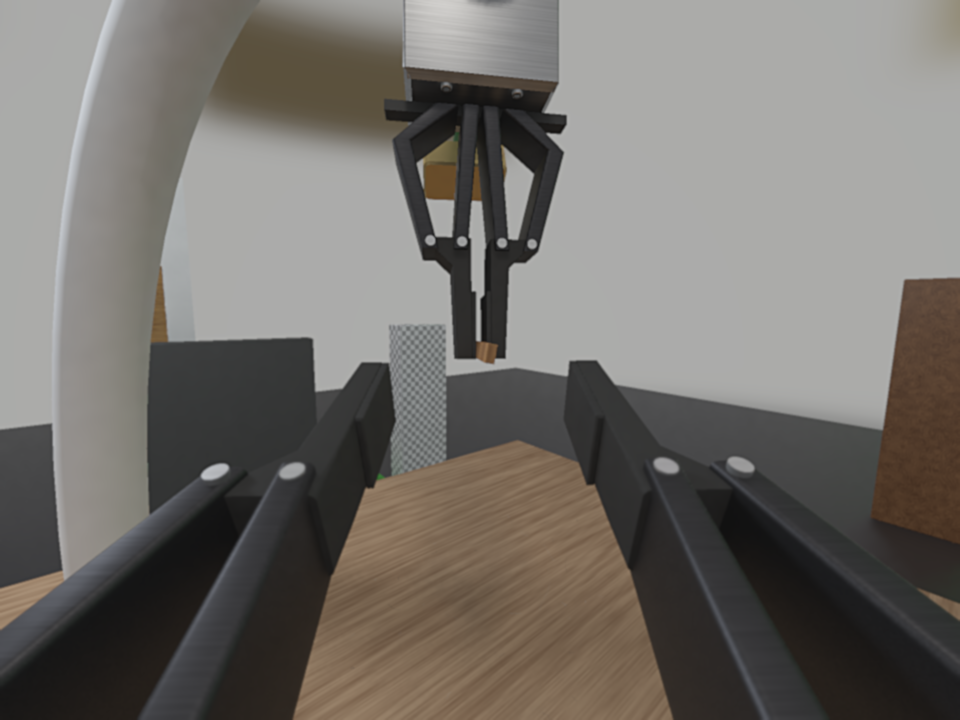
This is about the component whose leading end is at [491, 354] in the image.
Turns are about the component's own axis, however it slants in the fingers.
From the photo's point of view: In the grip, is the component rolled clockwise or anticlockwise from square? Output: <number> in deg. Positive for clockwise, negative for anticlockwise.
9
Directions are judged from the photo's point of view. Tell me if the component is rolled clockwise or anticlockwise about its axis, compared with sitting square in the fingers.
clockwise
